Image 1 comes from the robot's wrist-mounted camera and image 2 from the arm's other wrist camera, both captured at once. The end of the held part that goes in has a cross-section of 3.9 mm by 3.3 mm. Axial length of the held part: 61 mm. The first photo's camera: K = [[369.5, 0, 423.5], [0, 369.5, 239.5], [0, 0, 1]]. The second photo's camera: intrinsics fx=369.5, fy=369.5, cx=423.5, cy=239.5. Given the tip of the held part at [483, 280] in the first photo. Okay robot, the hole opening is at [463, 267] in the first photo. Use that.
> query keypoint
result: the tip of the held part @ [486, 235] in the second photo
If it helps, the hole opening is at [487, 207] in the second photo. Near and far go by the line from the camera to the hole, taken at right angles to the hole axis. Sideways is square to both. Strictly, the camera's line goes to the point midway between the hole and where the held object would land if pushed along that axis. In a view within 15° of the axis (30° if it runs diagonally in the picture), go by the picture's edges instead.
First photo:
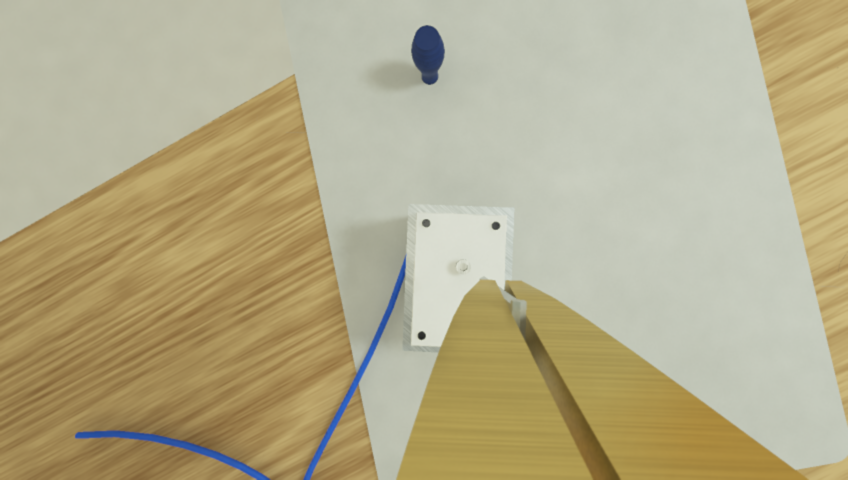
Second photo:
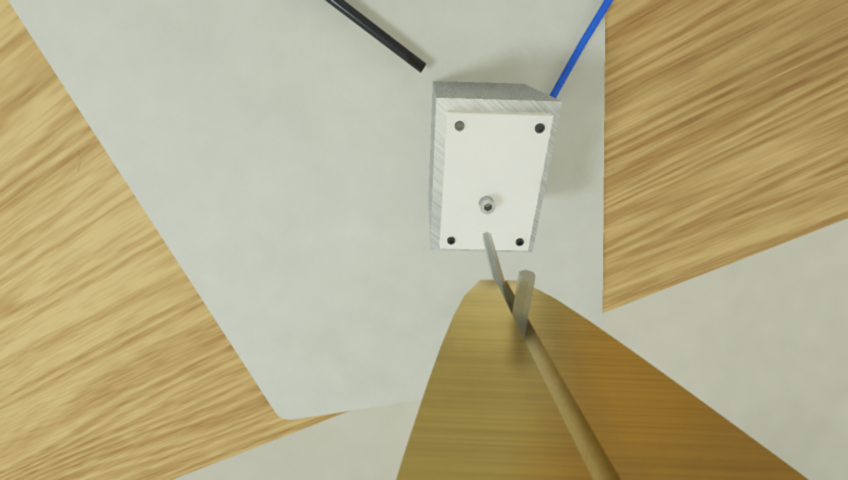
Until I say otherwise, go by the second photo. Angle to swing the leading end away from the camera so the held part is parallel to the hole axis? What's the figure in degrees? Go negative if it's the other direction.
-2
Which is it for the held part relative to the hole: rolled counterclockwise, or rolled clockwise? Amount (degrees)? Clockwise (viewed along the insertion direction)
Unclear from this view: probably between 13° clockwise and 18° counterclockwise. I'd look again from closer, or from another side.
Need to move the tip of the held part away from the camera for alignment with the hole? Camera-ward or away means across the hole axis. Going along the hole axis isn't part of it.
yes
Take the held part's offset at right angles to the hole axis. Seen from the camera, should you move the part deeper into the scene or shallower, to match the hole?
Deeper
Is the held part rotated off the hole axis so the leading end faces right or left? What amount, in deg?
right, 1°
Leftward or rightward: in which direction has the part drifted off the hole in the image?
Leftward
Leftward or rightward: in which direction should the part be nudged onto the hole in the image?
Rightward
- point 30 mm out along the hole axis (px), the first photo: [467, 271]
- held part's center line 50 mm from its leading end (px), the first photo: [510, 302]
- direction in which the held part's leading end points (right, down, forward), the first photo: [0.02, 0.00, 1.00]
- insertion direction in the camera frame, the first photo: [0.05, 0.01, 1.00]
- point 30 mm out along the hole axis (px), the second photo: [499, 237]
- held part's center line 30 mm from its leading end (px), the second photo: [497, 278]
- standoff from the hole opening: 35.0 mm
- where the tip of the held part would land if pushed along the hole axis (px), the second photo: [475, 200]
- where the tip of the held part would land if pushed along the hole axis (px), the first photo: [476, 274]
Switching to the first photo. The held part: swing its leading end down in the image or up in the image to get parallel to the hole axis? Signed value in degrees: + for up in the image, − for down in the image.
-1
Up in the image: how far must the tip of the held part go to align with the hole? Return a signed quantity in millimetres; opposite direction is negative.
3.5
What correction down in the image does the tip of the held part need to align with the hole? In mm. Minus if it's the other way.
-3.5
